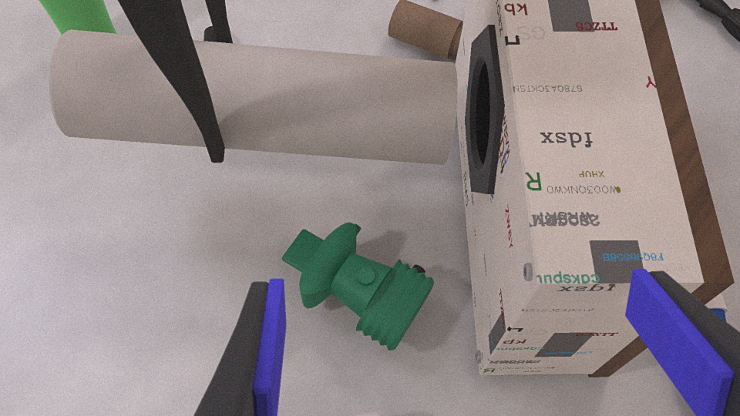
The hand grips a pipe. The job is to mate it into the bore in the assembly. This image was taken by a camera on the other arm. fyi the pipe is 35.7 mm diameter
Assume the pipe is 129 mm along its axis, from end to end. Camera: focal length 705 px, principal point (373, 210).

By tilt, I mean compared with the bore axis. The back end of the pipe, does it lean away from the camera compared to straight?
No

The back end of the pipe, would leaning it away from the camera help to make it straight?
Yes

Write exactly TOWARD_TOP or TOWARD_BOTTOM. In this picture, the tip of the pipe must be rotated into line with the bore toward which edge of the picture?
TOWARD_TOP

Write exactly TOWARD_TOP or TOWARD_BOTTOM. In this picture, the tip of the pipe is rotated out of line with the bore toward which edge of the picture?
TOWARD_BOTTOM
